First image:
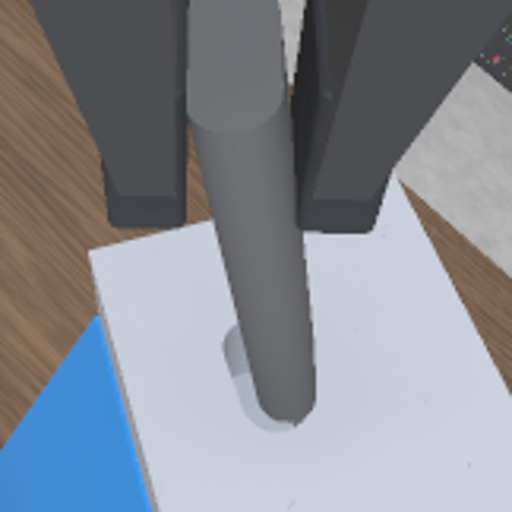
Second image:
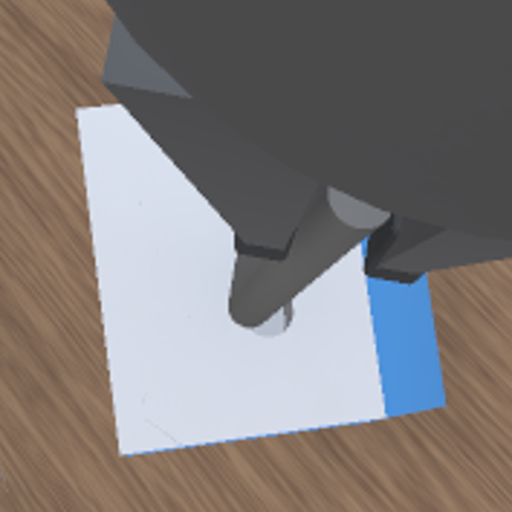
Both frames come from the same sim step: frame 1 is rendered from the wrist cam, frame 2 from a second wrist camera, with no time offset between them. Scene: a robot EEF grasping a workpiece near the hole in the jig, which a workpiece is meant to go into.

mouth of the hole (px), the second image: [265, 291]
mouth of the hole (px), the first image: [265, 373]
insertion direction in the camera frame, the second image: [-0.08, 0.08, 0.99]
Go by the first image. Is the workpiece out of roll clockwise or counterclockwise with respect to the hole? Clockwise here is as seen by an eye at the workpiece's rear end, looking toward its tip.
clockwise
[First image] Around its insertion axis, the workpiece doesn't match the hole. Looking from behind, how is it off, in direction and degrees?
Clockwise by 18°
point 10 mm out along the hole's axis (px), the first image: [268, 348]
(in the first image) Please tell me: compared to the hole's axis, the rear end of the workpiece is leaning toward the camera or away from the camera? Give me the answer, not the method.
toward
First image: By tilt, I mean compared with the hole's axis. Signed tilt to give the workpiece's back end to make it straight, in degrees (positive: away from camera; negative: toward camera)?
+6°
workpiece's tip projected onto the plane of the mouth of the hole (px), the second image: [251, 288]
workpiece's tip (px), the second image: [252, 285]
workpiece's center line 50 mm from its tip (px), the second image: [299, 234]
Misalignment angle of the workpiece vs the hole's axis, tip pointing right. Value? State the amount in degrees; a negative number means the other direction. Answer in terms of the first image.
6
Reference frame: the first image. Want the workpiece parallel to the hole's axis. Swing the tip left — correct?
yes
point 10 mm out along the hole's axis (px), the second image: [267, 285]
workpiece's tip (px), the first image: [285, 365]
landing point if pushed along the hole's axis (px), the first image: [284, 374]
